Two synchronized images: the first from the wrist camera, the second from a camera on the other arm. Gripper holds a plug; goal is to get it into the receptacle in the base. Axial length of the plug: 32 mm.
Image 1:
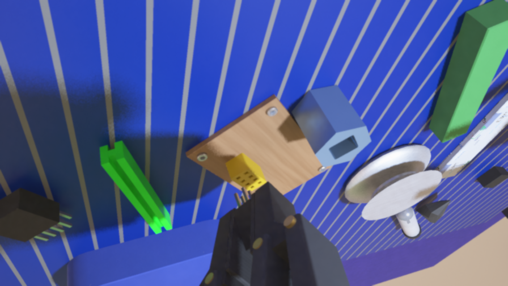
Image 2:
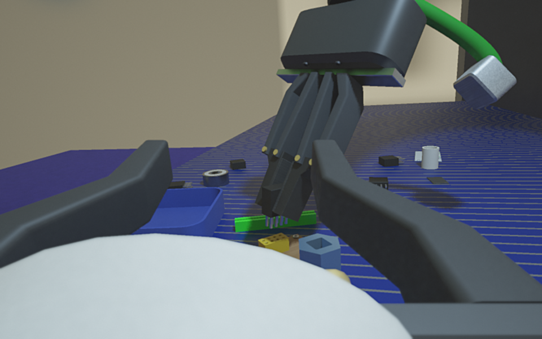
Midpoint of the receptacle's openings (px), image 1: [249, 180]
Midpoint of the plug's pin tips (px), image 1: [248, 195]
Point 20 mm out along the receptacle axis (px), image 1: [261, 212]
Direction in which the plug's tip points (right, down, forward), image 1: [-0.31, -0.69, 0.66]
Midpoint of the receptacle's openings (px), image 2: [273, 238]
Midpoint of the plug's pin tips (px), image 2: [276, 224]
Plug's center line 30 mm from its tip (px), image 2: [277, 188]
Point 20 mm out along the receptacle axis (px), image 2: [271, 215]
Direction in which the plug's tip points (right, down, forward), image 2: [-0.02, 0.97, 0.26]
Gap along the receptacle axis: 10.2 mm
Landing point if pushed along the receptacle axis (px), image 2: [277, 236]
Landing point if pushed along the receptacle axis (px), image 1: [242, 179]
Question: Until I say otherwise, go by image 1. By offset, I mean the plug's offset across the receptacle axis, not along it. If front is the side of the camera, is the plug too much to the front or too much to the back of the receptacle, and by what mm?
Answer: Too much to the front, 3.8 mm.
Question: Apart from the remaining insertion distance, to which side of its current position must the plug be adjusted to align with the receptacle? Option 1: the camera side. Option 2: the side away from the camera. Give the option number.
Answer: 2
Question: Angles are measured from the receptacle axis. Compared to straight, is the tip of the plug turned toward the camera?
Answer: No
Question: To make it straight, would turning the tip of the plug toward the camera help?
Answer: Yes
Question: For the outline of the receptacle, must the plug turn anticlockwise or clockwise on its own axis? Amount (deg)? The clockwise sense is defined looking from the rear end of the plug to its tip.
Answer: Clockwise, 8.4°
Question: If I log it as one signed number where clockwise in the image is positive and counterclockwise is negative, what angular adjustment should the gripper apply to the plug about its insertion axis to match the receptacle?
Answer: 8.4°
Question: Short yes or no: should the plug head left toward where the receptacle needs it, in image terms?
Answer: No
